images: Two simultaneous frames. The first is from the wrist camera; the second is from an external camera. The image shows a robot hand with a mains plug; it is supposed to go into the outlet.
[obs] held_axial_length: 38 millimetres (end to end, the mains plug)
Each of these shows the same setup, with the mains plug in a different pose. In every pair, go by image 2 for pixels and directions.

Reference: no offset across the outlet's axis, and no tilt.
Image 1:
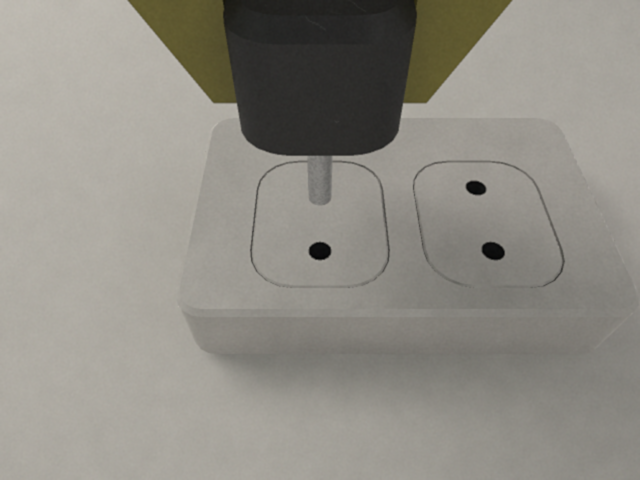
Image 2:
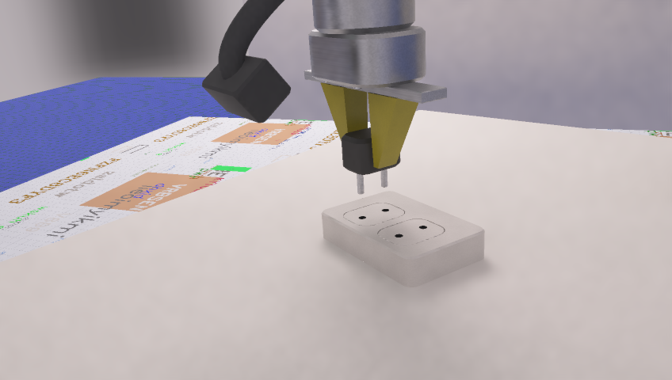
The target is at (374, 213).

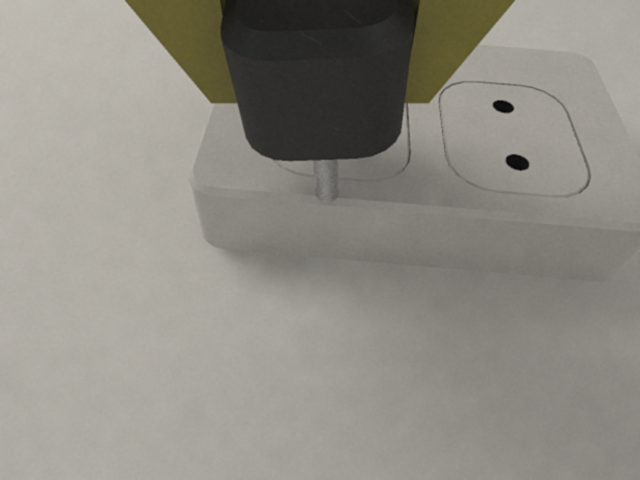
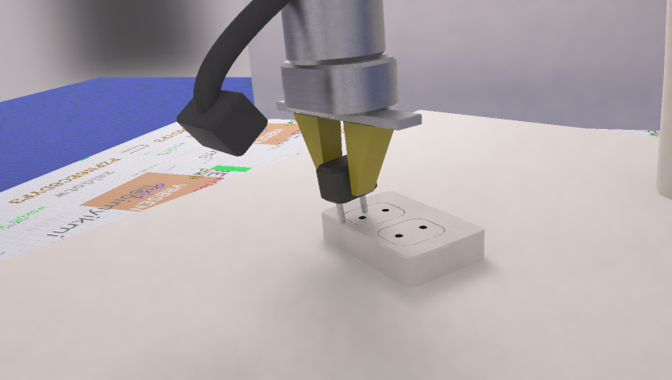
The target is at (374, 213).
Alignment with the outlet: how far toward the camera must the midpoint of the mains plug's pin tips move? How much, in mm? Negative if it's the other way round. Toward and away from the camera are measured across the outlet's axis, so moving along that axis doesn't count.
-6

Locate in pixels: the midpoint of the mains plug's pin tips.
(354, 217)

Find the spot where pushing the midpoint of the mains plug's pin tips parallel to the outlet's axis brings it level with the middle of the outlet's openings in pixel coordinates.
(354, 218)

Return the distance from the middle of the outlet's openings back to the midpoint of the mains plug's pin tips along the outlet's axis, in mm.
1
